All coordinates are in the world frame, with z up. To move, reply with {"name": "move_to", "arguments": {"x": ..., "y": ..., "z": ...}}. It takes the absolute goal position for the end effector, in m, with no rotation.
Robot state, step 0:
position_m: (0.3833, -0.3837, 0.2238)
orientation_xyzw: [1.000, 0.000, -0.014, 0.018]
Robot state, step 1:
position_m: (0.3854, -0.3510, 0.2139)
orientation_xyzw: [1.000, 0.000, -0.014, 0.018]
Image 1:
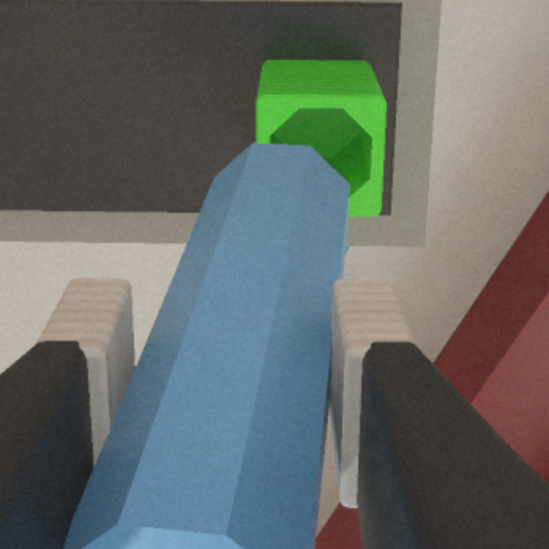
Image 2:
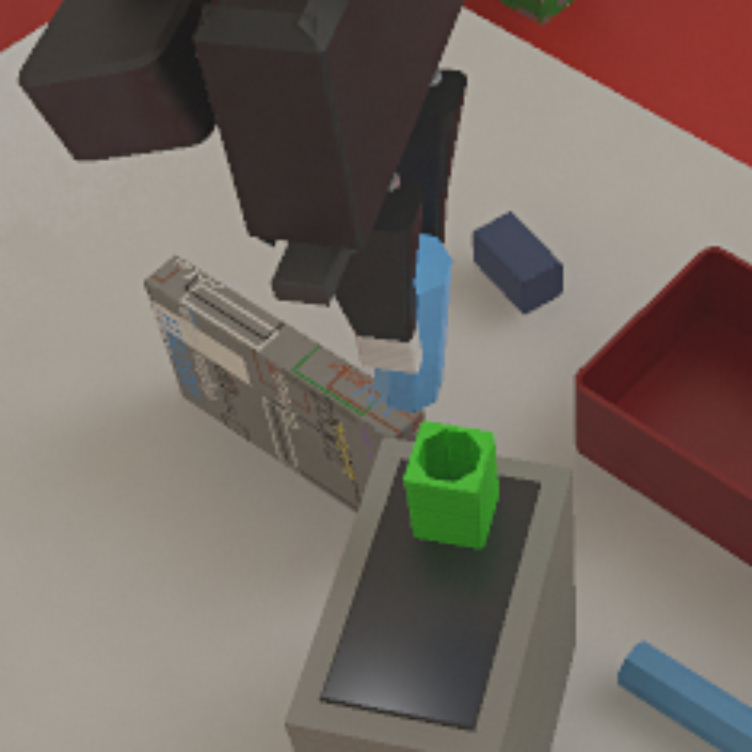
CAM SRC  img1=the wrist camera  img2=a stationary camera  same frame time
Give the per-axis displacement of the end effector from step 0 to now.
(0.0021, 0.0327, -0.0099)
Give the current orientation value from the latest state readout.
[1.000, 0.000, -0.014, 0.018]
